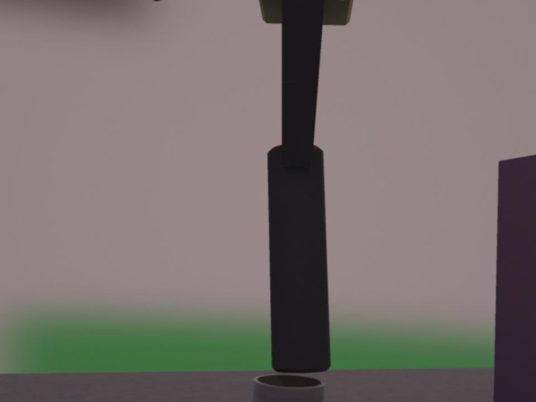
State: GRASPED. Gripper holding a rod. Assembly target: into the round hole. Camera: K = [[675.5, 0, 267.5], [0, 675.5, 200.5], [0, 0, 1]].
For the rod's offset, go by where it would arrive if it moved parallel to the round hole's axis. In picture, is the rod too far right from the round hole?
Yes
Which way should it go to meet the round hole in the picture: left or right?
Left
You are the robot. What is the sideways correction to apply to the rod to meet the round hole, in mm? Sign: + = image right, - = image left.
-5.6 mm
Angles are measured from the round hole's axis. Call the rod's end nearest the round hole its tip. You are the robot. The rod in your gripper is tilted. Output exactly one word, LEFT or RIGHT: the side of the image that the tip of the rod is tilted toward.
RIGHT
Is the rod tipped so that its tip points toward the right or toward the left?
Its tip points toward the right.
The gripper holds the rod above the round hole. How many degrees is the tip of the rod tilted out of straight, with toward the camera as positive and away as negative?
+4°
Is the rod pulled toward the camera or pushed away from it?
pushed
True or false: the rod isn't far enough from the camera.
False
